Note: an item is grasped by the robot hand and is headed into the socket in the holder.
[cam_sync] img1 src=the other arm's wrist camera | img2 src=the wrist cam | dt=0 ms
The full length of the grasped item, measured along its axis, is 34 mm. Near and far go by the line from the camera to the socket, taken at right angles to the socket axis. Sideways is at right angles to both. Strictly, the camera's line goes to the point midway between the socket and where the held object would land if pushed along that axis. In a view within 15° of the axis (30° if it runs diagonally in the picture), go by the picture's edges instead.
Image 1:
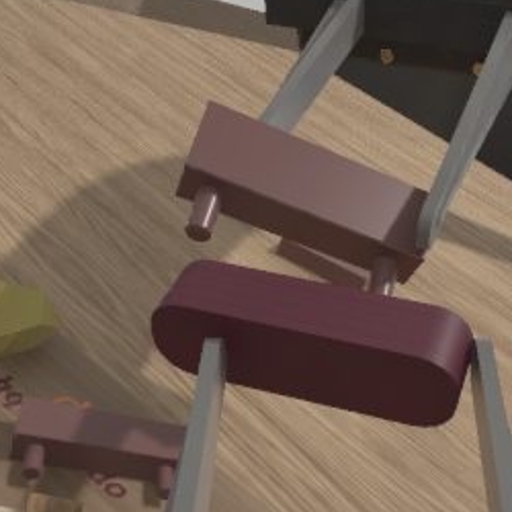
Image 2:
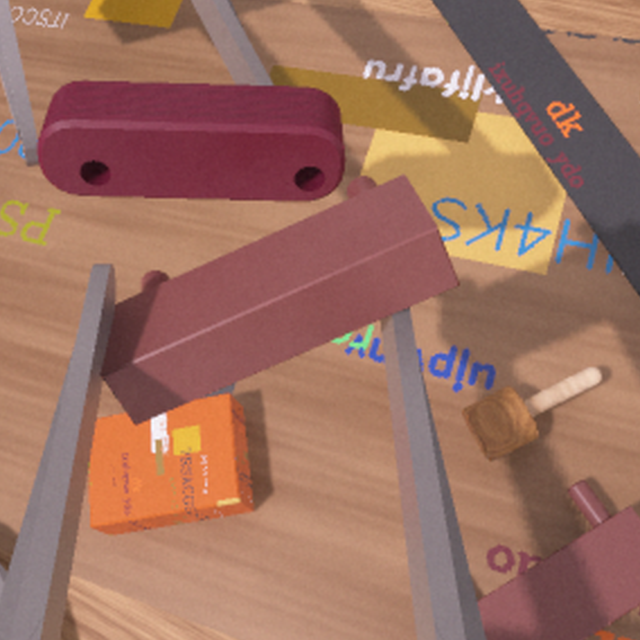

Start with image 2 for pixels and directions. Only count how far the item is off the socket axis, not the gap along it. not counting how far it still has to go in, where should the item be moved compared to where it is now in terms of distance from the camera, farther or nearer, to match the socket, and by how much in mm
nearer, 1.4 mm
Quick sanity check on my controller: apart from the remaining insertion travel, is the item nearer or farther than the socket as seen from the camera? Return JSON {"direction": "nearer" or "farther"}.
{"direction": "farther"}
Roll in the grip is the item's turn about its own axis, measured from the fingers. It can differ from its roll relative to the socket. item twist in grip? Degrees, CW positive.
-26°
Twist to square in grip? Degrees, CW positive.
+26°
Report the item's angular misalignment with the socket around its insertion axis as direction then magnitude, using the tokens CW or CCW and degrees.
CCW 25
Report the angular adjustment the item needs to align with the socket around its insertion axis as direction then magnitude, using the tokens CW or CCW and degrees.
CW 25
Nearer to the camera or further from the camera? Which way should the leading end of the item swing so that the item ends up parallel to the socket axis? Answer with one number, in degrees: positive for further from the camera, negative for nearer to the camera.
-14
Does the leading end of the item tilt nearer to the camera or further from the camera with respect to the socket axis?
Further
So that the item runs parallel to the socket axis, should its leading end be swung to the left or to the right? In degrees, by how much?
6° right
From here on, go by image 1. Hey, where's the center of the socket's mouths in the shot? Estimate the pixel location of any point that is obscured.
[314, 321]
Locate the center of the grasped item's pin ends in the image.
[290, 270]
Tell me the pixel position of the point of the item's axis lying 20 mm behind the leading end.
[307, 205]
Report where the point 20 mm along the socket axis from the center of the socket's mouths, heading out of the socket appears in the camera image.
[342, 264]
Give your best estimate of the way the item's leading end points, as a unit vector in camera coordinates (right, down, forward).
[-0.18, 0.85, -0.50]
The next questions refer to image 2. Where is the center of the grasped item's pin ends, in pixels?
[257, 236]
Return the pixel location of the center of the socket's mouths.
[202, 176]
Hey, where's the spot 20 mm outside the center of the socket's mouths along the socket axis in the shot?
[197, 238]
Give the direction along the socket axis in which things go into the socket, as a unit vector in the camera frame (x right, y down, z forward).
[0.00, -0.68, 0.73]
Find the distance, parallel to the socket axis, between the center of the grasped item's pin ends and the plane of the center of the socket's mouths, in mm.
16.7 mm
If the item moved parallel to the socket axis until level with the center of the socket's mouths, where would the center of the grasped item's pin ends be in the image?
[258, 184]
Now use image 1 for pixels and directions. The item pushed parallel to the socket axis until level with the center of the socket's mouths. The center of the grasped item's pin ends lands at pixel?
[263, 317]
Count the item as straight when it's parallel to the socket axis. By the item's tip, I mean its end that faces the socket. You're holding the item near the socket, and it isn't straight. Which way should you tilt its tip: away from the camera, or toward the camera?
toward
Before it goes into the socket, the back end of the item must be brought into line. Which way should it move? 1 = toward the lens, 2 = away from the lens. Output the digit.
2
